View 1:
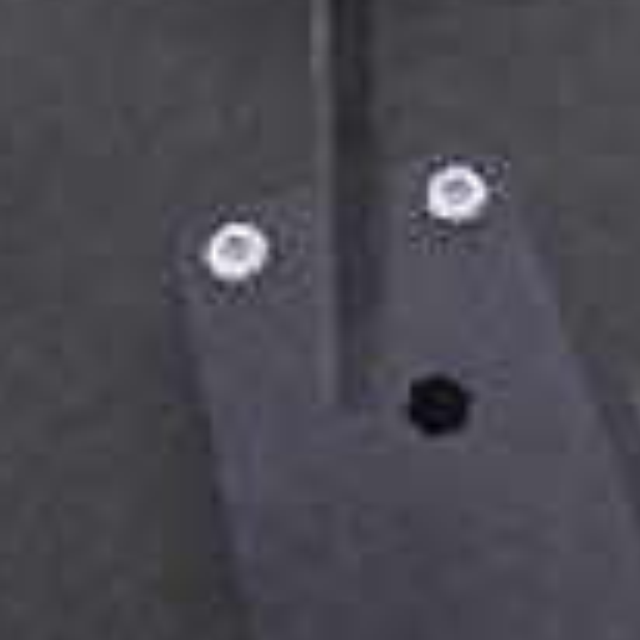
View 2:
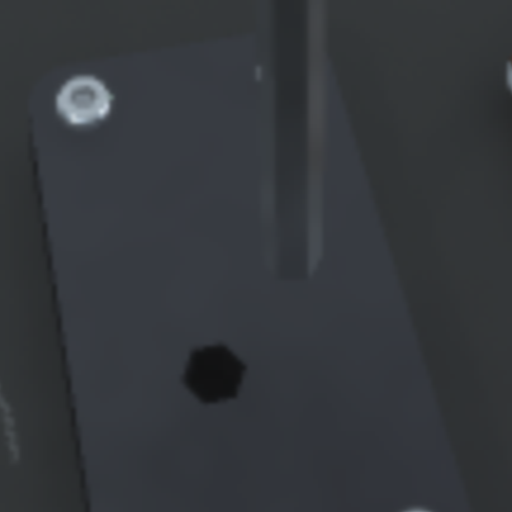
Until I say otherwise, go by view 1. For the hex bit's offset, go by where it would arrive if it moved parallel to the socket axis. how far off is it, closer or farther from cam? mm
closer, 4 mm
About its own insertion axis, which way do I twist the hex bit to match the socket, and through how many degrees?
Counterclockwise, through 13.6 degrees.
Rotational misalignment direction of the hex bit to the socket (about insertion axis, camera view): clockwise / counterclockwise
clockwise
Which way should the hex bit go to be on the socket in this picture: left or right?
right
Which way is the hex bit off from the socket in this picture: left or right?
left
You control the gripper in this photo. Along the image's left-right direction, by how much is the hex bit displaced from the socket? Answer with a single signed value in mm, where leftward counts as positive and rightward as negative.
+7 mm
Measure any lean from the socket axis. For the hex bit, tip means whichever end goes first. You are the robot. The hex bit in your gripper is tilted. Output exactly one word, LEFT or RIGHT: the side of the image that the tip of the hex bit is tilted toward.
LEFT
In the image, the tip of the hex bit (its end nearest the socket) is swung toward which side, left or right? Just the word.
left
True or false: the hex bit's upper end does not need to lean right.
true
